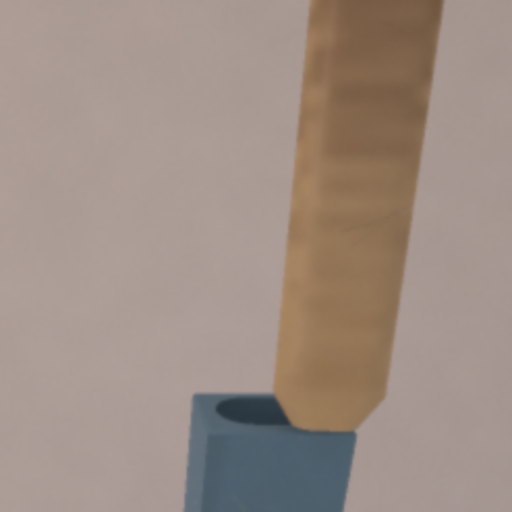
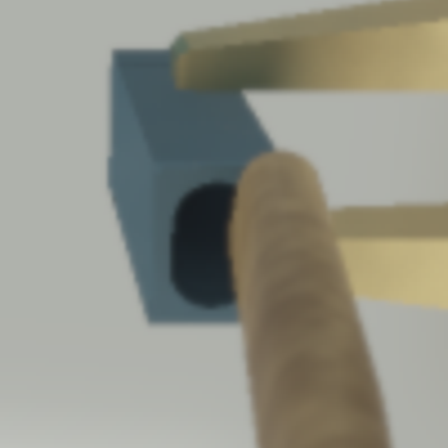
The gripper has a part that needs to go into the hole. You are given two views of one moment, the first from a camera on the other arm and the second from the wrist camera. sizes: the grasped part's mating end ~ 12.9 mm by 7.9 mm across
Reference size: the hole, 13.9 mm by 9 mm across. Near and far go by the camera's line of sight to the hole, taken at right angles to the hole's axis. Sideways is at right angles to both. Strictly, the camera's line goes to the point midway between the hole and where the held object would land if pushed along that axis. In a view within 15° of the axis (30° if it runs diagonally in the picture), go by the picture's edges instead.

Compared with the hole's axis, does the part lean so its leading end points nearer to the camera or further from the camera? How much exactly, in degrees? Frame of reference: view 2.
further, 3.1 deg
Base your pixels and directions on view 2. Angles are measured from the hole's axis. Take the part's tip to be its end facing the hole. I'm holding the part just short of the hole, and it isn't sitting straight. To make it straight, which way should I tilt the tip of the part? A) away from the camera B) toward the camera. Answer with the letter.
B
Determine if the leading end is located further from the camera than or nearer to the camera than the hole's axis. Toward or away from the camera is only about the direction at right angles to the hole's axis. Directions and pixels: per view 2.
nearer
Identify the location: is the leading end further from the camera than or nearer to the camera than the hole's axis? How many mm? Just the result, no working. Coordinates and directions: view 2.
nearer, 2 mm
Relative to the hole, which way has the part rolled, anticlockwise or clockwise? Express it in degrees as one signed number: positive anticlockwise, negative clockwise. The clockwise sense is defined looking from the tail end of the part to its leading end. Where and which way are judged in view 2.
-7.0
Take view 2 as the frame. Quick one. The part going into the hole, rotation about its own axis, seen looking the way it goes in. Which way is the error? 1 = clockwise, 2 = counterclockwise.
1
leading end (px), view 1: [324, 424]
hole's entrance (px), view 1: [270, 410]
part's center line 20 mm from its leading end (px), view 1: [345, 253]
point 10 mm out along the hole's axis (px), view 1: [280, 334]
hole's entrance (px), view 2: [214, 246]
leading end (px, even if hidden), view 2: [272, 198]
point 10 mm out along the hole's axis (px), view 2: [230, 284]
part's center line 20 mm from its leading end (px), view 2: [287, 275]
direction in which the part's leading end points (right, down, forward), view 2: [0.10, -0.38, 0.92]
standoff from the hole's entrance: 0 mm
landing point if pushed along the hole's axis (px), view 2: [271, 197]
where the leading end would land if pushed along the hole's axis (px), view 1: [323, 428]
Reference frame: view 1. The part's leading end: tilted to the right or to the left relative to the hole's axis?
right
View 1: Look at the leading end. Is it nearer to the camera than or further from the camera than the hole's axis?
nearer
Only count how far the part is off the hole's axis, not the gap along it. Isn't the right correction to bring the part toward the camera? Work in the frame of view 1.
No
